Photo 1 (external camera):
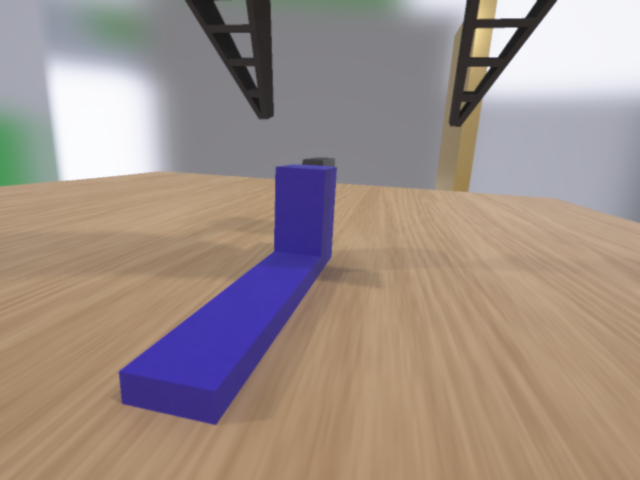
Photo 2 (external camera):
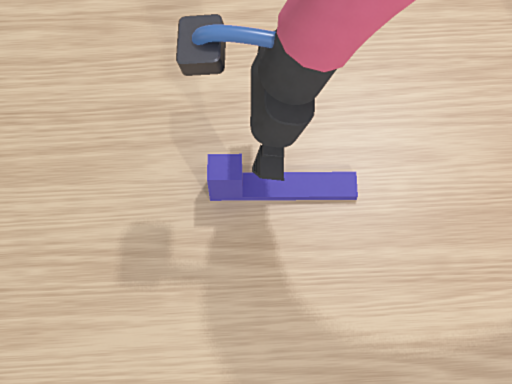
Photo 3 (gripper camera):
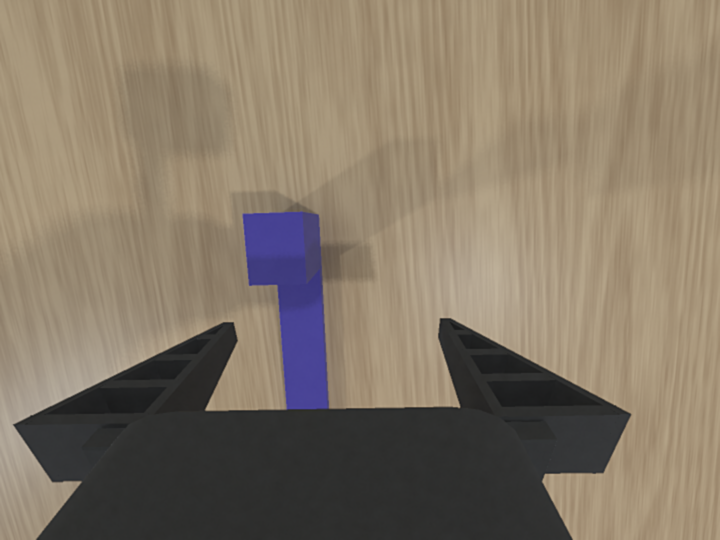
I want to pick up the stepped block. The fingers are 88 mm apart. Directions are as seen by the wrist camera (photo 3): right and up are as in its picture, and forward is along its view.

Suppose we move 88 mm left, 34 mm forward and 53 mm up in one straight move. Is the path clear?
No

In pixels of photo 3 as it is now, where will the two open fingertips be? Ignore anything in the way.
[99, 222] and [260, 219]
